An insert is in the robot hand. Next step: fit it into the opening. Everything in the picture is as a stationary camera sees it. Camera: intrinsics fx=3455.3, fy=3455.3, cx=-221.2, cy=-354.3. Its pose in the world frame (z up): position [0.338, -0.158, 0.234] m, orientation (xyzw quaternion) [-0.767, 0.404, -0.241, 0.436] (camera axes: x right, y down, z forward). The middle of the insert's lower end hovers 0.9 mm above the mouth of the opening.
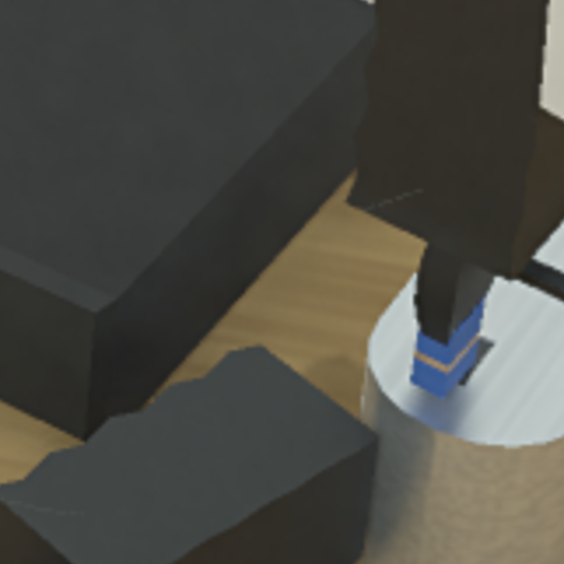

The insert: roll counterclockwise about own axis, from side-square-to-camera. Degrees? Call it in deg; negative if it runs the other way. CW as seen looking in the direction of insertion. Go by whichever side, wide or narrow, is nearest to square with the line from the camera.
-22
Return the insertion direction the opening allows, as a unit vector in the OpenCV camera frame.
[-0.02, 0.86, 0.50]
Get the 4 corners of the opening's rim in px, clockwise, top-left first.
x=450, y=324, x=493, y=342, x=462, y=384, x=419, y=365
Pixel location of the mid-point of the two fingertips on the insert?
x=499, y=27
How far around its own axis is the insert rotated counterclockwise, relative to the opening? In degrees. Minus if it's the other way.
-4
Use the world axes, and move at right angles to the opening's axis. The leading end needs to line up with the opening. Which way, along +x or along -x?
+x
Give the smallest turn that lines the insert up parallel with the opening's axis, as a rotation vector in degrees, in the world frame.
[-1, 2, 0]
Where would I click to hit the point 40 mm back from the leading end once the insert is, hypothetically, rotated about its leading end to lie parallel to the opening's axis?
x=497, y=11
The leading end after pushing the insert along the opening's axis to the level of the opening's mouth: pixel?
x=440, y=381
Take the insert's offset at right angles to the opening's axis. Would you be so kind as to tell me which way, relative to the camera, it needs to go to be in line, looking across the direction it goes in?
Away from the camera
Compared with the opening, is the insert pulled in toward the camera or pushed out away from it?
Pulled in
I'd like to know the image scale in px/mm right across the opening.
11.3
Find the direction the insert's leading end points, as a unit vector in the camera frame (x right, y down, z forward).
[-0.02, 0.84, 0.53]
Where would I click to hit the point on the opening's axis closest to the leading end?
x=457, y=347
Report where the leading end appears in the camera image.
x=442, y=373
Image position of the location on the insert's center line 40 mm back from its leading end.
x=500, y=21
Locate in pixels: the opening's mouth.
x=456, y=354
